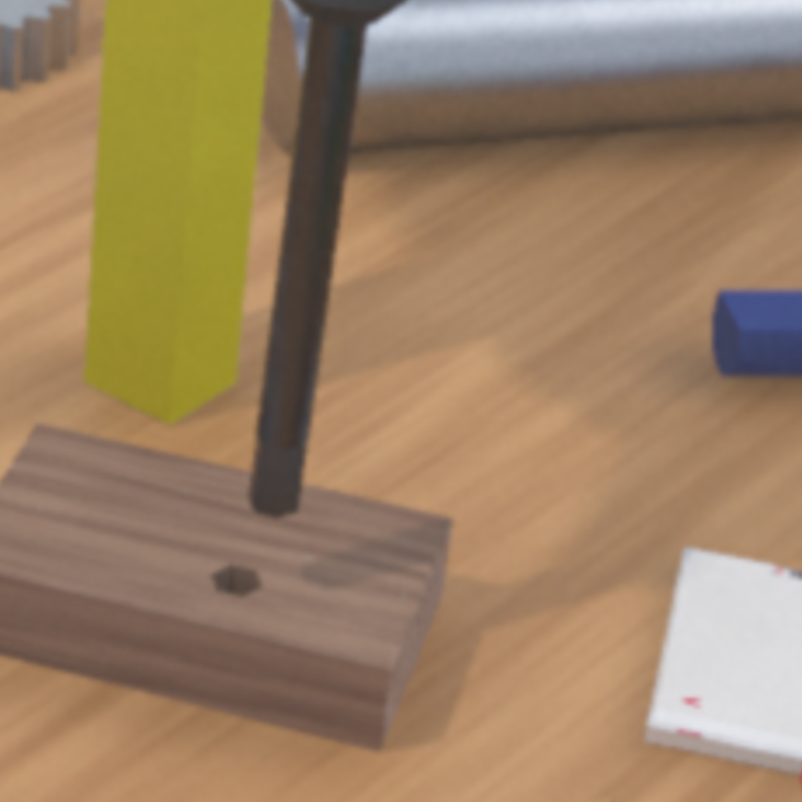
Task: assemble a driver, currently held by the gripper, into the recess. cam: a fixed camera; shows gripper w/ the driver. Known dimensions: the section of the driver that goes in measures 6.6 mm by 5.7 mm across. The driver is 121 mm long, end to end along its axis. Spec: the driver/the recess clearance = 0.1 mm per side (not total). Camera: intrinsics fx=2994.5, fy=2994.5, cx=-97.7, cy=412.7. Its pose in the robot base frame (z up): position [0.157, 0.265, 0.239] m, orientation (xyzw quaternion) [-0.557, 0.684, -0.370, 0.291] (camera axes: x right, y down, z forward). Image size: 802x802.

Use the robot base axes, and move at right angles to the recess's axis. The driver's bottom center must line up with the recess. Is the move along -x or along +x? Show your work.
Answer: Move right ≈ -3.5 mm, along [-0.36, -0.93, 0.00]
Move farther from the camera ≈ 0.6 mm, along [0.93, -0.36, 0.00]
x: -3.5 × -0.36 + 0.6 × 0.93 = 1.8 mm
So: +x

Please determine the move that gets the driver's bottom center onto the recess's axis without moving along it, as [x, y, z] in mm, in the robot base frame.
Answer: [1.8, 3.1, 0.0]

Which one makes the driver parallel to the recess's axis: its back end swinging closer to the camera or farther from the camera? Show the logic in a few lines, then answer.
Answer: If it were straight, the driver would be seen about 55° from end-on
It's seen about 63° from end-on
Its back end leans 63 - 55 = 8° farther from the camera, so its bottom points closer to the camera
So: Closer

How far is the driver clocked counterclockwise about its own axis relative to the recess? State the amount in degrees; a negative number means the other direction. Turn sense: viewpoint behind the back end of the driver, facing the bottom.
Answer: -6

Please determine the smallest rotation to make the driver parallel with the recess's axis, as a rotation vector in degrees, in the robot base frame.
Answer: [-4, -7, 0]

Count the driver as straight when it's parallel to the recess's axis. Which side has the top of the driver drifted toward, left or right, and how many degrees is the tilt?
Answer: Right, 2°

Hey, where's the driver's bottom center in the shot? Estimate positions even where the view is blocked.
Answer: (272, 507)

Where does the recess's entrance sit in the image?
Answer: (236, 580)

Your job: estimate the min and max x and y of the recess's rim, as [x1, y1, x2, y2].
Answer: [210, 565, 262, 596]

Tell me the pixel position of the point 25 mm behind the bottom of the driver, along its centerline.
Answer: (297, 322)

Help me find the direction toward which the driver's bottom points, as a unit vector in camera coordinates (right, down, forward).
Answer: [-0.07, 0.89, 0.44]

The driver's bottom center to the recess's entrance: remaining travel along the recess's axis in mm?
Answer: 12.1 mm

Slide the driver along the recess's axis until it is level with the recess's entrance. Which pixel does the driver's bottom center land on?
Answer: (264, 586)
